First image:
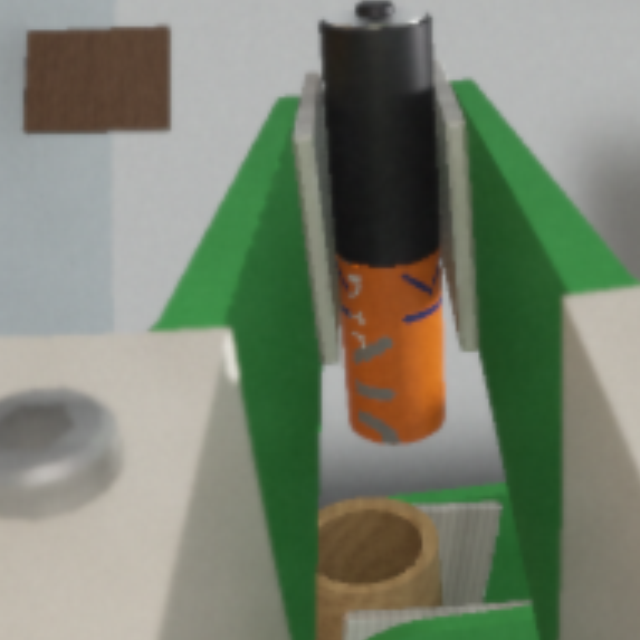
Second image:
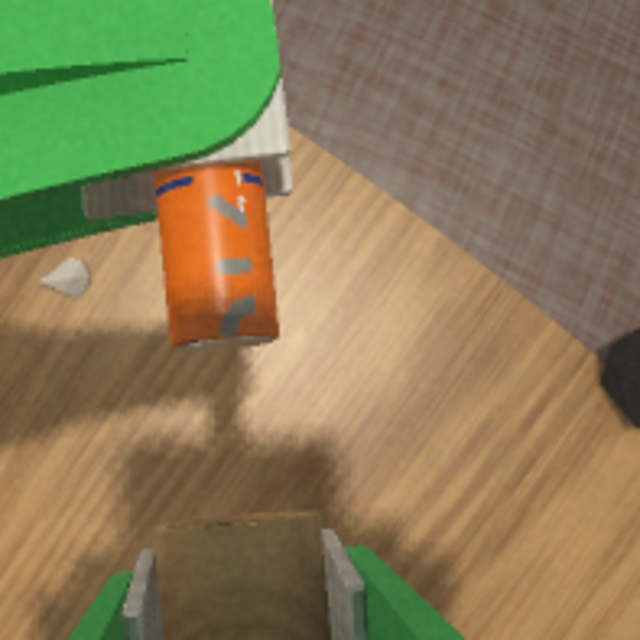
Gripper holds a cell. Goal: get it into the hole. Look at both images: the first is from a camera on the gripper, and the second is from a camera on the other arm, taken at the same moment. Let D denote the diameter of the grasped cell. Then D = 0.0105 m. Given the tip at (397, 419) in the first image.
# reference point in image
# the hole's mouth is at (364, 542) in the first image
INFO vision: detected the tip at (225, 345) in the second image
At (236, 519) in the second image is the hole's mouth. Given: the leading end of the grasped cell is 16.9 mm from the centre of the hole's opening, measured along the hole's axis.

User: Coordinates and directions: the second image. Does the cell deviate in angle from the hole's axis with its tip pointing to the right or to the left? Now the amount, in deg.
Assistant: 0 deg
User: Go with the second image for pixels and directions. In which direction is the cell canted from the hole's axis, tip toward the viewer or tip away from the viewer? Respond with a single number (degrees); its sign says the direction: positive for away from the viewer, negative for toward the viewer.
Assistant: 2
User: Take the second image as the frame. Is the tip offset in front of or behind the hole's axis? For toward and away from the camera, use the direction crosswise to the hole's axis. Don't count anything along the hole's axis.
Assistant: in front
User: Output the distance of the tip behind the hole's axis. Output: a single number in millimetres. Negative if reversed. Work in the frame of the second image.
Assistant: -5.2
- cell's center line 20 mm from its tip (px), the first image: (388, 254)
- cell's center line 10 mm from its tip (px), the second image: (215, 243)
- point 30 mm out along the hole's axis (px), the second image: (207, 228)
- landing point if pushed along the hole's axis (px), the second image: (243, 522)
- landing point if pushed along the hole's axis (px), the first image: (408, 533)
